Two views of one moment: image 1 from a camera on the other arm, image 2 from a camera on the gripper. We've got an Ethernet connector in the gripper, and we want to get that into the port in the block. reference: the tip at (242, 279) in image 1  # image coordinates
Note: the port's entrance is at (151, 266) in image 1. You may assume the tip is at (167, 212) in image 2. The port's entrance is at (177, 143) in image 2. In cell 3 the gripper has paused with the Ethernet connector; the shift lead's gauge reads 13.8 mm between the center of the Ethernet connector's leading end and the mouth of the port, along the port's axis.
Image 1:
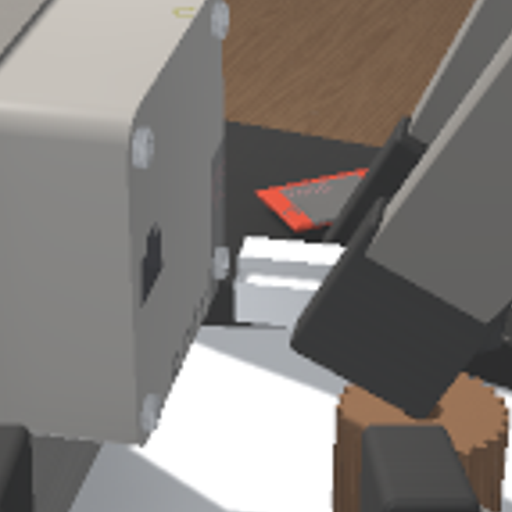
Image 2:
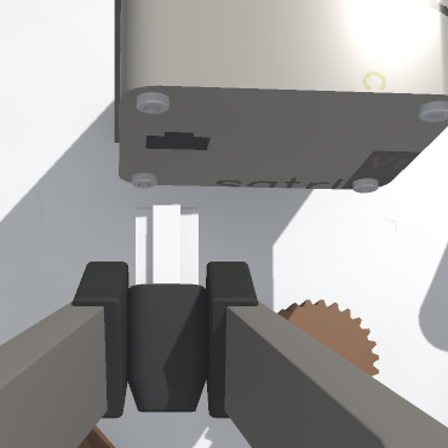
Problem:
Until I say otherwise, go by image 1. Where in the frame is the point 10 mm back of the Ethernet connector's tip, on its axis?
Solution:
(311, 286)
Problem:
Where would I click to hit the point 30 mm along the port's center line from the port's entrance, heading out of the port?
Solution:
(356, 287)
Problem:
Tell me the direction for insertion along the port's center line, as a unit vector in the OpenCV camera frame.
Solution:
[-0.98, -0.13, 0.17]
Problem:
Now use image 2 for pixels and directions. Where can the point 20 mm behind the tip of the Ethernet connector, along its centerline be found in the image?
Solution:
(167, 316)
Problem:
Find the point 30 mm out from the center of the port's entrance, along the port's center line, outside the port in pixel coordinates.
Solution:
(177, 296)
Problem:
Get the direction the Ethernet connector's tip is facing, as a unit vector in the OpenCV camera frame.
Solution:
[0.00, -0.99, 0.14]
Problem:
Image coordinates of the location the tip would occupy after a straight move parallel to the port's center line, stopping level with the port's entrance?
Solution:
(167, 141)
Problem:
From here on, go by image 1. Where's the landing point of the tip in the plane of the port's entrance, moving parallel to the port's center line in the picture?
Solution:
(148, 269)
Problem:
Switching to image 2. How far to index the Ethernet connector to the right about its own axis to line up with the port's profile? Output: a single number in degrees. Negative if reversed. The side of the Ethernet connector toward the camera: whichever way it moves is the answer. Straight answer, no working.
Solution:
+4
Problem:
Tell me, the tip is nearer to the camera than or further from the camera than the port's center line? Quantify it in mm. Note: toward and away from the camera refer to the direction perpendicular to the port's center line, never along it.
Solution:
0.6 mm nearer
